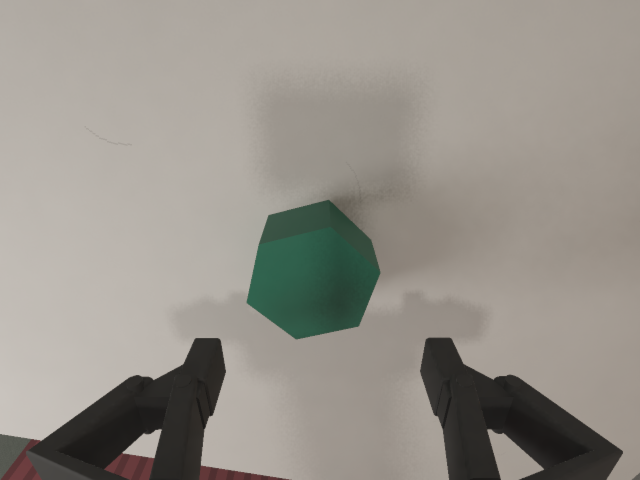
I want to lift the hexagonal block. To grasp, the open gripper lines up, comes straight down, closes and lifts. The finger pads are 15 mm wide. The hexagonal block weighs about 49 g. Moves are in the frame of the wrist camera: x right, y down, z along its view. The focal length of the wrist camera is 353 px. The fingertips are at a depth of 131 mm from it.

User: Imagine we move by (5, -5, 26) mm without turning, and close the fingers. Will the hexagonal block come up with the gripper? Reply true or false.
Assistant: false

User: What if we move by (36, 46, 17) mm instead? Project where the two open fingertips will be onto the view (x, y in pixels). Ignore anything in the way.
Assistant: (321, 451) and (496, 451)

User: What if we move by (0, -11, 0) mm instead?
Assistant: (223, 326) and (422, 326)

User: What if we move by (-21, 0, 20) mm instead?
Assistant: (187, 340) and (359, 340)
